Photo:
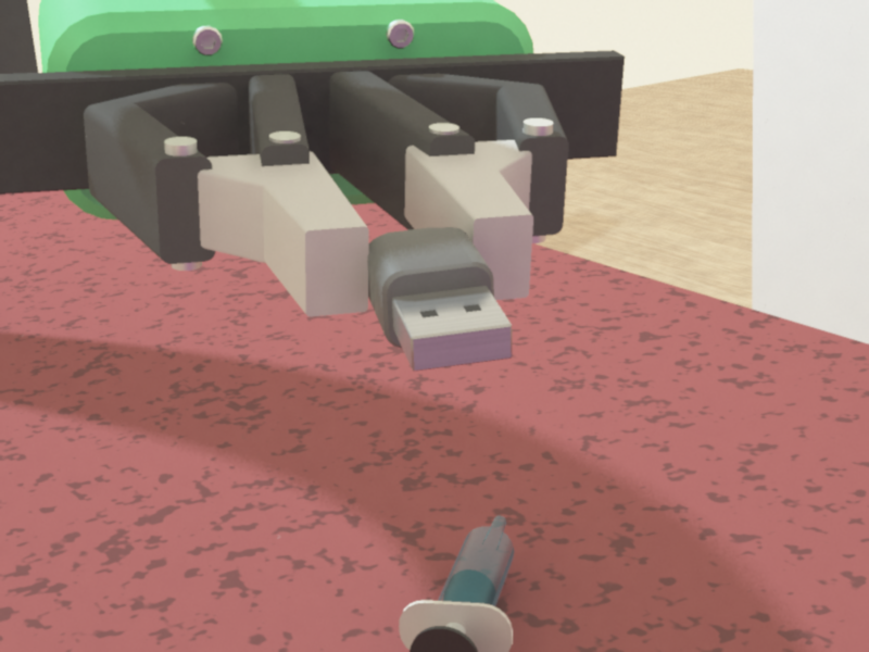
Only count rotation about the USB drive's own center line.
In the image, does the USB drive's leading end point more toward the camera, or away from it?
toward
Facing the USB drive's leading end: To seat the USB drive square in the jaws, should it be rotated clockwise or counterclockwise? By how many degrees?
clockwise, 4°
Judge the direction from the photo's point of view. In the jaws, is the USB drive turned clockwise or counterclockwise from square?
counterclockwise
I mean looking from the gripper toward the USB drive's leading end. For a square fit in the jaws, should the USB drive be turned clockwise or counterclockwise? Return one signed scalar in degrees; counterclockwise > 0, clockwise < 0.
+4
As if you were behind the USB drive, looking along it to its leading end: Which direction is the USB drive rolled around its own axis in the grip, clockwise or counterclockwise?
clockwise
